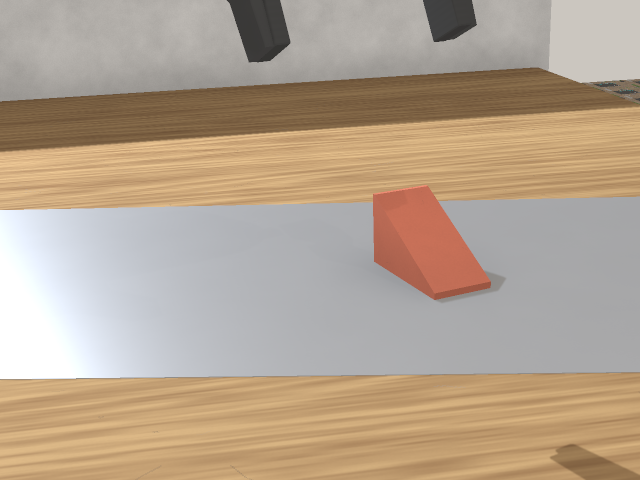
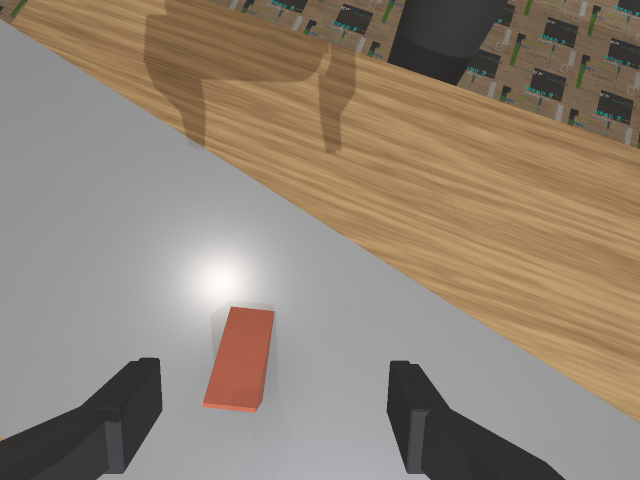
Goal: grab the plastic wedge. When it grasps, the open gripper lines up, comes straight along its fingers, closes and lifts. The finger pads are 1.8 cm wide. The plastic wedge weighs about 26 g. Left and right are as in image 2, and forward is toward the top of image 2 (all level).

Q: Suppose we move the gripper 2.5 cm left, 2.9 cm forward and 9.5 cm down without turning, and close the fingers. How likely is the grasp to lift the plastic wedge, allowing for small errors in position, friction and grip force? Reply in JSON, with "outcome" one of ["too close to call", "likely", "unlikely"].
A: {"outcome": "likely"}

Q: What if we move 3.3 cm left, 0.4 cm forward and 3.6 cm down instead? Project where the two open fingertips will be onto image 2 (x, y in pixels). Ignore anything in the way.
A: (117, 363) and (296, 365)

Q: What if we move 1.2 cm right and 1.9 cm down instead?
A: (211, 378) and (408, 379)
